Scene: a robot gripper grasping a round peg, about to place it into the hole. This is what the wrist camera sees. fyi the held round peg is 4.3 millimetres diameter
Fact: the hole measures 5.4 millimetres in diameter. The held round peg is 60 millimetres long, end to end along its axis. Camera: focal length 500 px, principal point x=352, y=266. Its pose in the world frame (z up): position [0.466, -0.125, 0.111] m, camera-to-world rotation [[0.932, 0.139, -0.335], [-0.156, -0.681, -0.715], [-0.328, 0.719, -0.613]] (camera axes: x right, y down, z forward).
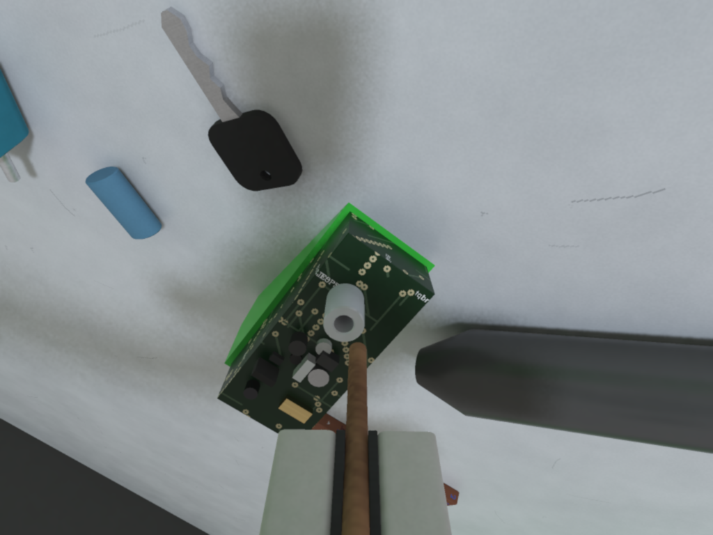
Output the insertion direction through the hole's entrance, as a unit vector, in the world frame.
[-0.35, -0.39, -0.85]
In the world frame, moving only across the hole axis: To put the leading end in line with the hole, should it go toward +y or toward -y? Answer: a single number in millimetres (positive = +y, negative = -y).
+1.0
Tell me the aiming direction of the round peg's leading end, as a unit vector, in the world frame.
[-0.35, -0.39, -0.85]
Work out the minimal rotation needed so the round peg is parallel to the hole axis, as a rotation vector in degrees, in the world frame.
[0, 0, 0]
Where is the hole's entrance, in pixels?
x=343, y=324
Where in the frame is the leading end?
x=357, y=349
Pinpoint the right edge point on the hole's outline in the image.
x=353, y=325
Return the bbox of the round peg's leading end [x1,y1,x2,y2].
[349, 342, 366, 357]
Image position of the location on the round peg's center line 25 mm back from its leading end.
x=357, y=416
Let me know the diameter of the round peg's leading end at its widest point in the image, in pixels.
17
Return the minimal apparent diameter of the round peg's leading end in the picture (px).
15
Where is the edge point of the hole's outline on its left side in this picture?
x=333, y=324
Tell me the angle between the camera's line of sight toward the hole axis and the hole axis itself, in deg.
30
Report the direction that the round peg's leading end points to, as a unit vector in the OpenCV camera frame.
[0.02, -0.39, 0.92]
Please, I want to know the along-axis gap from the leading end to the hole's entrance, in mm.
11.5
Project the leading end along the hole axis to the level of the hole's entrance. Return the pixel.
x=358, y=326
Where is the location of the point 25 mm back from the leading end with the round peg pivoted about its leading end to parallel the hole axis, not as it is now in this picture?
x=356, y=416
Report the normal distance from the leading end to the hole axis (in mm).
3.9
